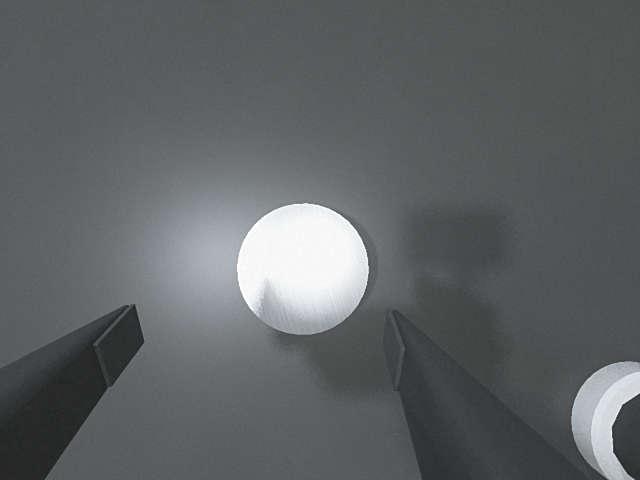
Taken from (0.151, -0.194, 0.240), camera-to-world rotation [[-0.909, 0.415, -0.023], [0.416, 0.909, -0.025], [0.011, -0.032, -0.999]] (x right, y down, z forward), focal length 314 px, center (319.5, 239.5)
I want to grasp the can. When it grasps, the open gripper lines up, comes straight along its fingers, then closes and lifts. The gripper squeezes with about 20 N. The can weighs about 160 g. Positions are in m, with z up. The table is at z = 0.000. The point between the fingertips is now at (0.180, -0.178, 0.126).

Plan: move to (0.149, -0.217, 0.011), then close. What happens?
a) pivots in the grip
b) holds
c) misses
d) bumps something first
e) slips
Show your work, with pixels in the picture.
Open fingertips: (246, 219) and (365, 222)
Their height above the table: 0.011 m
Way in: clear.
The fingers overlap it by 0.031 m from their tips.
Width at the pads: 0.077 m
Once gripped, the pads press on it about 15° from head-on.
Weight: about 160 g
Center of mass: (304, 267)
The pads can hold that.
Answer: b
